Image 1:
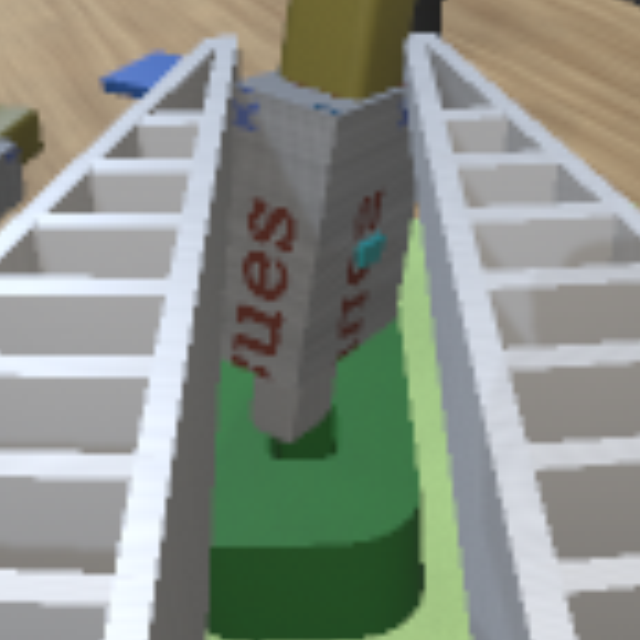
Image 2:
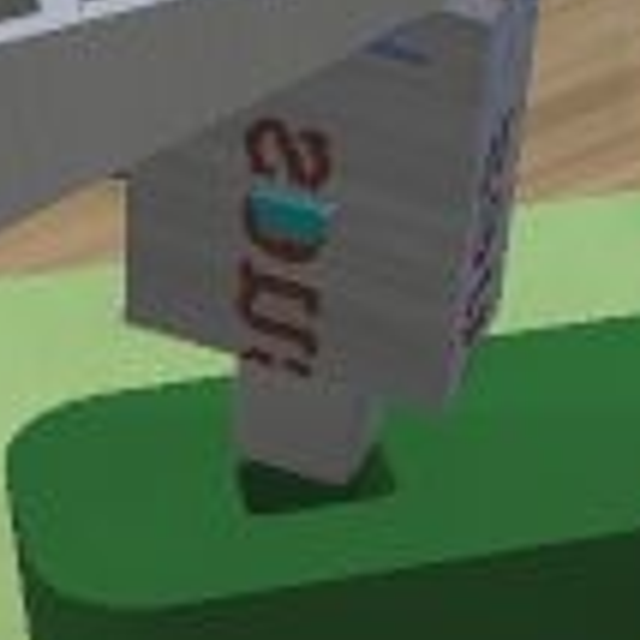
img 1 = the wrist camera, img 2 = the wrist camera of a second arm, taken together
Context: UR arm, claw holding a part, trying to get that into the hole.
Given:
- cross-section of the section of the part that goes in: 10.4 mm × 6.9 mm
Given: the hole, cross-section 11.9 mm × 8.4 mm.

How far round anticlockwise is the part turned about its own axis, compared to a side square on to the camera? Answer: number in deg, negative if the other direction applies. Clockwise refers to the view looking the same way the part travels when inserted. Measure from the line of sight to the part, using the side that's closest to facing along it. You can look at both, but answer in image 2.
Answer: -16.5
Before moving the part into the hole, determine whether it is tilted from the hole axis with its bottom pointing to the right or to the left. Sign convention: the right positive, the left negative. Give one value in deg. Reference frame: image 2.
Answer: -6.4
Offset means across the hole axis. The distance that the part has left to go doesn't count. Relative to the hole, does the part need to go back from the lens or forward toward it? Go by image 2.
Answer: Forward toward the lens, 1.8 mm.
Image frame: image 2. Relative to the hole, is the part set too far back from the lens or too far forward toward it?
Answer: Too far back from the lens, 1.8 mm.
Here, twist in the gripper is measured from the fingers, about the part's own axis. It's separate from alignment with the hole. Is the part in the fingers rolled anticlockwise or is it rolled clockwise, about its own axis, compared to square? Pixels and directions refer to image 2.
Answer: clockwise
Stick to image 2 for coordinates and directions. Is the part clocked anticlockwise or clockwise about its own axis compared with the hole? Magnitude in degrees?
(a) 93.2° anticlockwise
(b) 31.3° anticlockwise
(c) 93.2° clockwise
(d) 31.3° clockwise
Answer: d
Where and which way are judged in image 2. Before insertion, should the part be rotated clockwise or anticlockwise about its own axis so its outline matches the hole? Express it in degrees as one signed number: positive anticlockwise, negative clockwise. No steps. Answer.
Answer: 31.3
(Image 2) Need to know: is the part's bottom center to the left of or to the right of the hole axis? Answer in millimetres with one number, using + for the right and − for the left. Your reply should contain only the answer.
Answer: -0.4
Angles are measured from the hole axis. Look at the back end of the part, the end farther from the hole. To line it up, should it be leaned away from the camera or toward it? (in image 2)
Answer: Away
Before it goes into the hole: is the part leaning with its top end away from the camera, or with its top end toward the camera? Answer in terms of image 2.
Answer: toward
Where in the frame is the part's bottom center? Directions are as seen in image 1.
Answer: [289, 423]
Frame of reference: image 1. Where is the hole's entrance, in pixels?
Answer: [303, 430]
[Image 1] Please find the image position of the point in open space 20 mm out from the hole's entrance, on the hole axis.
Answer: [292, 307]
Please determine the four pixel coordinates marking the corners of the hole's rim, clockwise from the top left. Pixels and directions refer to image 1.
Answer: [273, 406], [333, 403], [335, 455], [271, 458]
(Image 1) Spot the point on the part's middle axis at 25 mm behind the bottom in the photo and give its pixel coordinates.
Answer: [313, 260]
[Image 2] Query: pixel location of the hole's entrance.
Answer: [311, 475]
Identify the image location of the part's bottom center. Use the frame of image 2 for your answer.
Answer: [304, 449]
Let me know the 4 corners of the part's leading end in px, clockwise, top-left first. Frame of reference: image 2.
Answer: [265, 412], [366, 441], [343, 486], [241, 456]
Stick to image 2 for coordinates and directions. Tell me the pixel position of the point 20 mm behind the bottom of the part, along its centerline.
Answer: [318, 254]
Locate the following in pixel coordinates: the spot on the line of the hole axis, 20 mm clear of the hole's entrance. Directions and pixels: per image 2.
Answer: [295, 255]
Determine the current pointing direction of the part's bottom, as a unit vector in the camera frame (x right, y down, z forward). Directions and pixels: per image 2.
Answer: [-0.13, 0.64, 0.76]
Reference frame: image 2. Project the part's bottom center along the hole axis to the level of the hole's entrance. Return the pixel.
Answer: [305, 463]
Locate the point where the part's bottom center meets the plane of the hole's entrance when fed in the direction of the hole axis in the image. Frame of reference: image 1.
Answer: [290, 431]
